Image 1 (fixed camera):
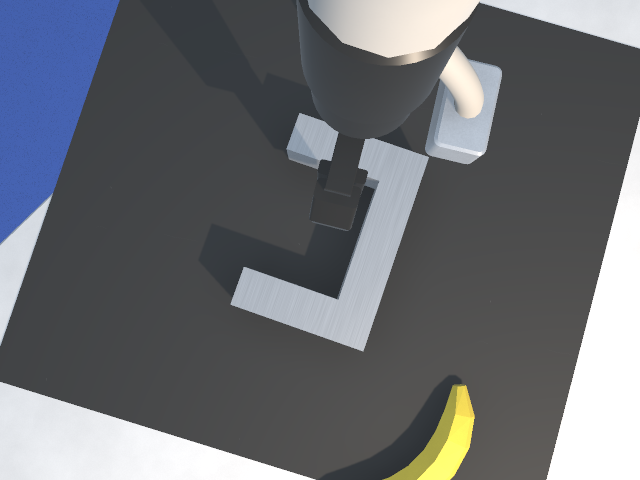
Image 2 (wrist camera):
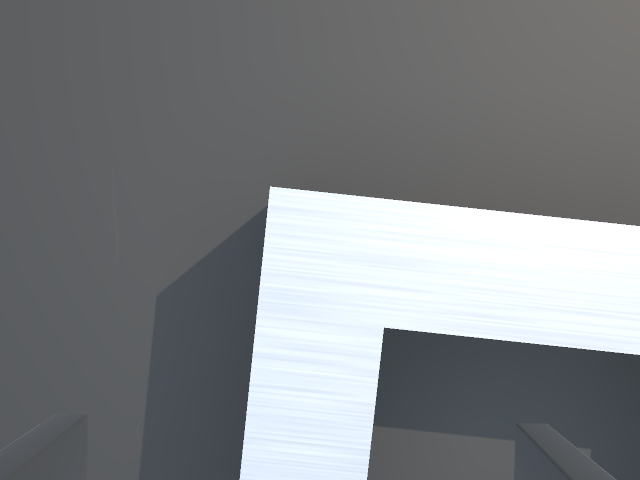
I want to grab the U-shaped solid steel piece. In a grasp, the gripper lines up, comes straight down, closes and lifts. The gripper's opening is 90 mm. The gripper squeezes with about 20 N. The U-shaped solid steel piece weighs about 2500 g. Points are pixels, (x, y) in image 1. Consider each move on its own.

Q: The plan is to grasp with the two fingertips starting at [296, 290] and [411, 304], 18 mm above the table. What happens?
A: A finger hits the U-shaped solid steel piece on the way in.

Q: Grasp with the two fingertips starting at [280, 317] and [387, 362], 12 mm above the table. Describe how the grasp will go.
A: A finger hits the U-shaped solid steel piece on the way in.

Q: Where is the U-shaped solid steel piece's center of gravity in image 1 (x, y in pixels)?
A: [344, 237]
